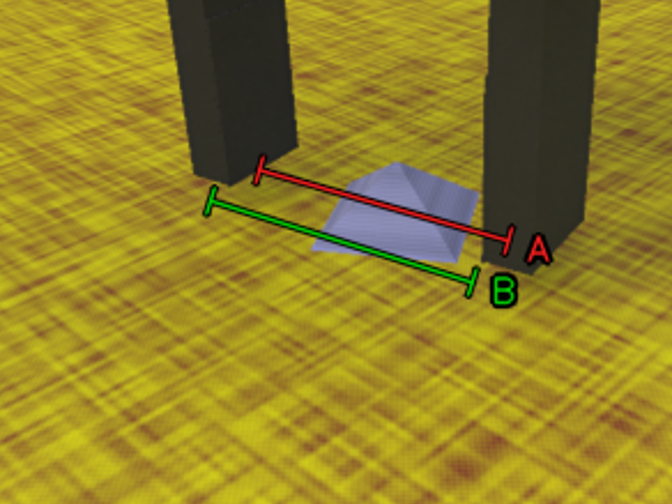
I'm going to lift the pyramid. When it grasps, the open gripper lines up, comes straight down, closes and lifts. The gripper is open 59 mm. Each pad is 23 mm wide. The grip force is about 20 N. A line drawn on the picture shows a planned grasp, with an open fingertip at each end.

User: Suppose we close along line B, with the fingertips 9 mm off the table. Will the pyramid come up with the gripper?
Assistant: No
